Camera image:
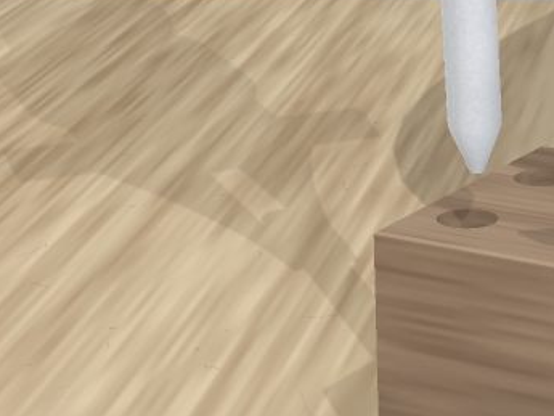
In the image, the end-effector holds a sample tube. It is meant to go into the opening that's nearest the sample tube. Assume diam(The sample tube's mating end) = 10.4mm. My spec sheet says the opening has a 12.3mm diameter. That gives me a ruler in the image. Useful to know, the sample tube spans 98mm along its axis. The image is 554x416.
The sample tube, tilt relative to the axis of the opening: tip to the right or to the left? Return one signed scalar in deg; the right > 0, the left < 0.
2
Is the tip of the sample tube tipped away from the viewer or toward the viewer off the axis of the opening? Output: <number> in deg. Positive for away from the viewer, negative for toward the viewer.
-1
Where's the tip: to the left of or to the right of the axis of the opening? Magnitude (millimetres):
right, 2.0 mm
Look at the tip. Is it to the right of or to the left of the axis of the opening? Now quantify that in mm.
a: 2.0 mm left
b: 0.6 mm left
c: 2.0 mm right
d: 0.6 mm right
c
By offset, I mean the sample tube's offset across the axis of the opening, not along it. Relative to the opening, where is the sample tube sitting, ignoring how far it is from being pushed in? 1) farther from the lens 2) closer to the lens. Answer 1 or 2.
2
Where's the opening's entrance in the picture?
(467, 218)
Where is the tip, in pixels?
(477, 171)
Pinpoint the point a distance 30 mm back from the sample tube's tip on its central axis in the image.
(469, 19)
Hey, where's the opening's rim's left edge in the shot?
(436, 219)
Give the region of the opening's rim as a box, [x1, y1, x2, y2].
[436, 209, 498, 228]
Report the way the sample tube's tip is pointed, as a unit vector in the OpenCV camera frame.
[0.05, 0.96, 0.27]
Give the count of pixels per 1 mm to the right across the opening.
5.1
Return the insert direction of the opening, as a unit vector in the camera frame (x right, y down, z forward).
[0.02, 0.96, 0.29]
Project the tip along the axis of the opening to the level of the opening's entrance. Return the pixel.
(477, 226)
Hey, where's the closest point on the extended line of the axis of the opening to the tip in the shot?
(466, 164)
